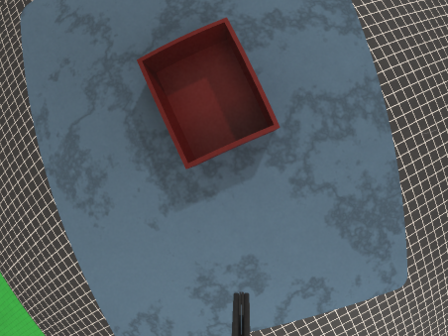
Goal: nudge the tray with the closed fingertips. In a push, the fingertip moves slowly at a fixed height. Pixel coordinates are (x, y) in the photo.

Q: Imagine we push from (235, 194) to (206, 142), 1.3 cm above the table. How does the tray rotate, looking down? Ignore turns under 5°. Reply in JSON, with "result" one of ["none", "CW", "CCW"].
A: {"result": "CW"}
